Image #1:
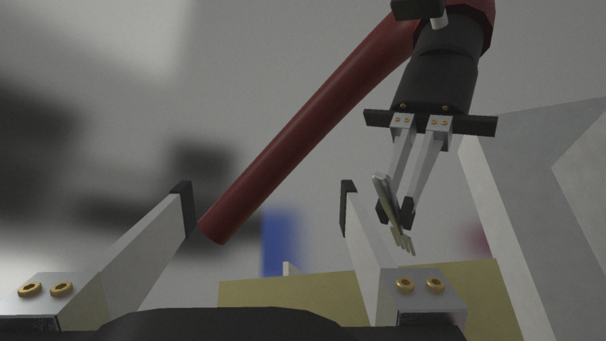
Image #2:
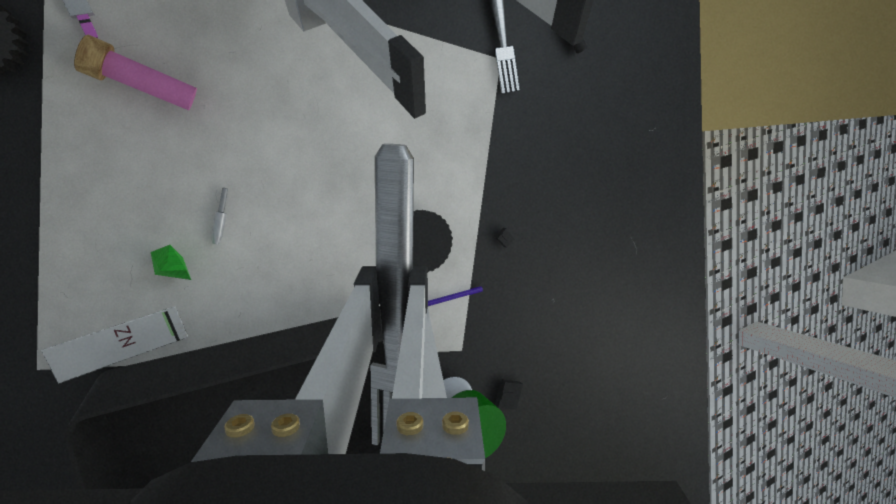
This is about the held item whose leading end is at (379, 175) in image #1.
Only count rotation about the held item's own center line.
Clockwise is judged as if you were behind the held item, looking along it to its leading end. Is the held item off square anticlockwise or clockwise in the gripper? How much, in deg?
Anticlockwise, 18 deg
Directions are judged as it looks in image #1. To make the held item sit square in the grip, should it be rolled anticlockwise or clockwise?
Anticlockwise
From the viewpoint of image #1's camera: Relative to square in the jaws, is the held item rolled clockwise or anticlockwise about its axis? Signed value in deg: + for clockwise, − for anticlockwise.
18
